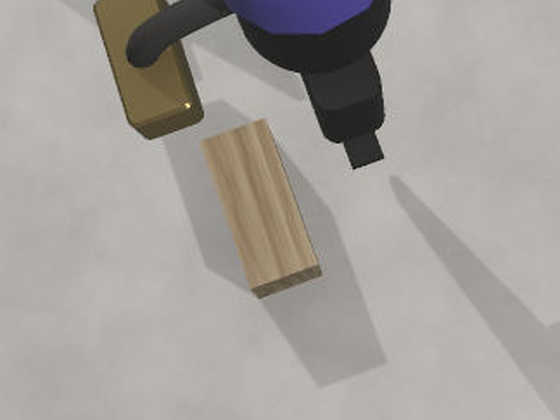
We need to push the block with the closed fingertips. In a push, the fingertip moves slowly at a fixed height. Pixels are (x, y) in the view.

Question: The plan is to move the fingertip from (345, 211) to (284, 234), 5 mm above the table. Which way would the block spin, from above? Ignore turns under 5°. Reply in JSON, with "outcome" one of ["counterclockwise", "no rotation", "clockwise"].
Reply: {"outcome": "clockwise"}
